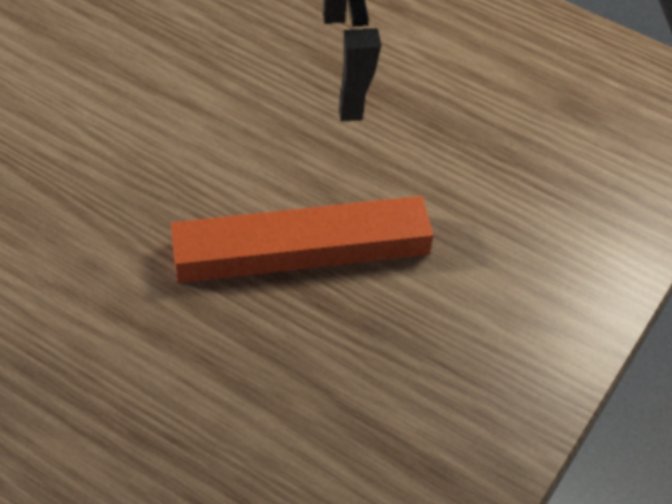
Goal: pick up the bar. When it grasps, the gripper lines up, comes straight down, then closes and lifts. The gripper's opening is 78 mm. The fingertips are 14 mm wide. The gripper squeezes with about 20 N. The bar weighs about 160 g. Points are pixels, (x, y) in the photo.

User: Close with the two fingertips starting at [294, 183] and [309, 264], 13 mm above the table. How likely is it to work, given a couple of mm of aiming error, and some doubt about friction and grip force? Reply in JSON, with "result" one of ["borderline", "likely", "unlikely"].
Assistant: {"result": "likely"}
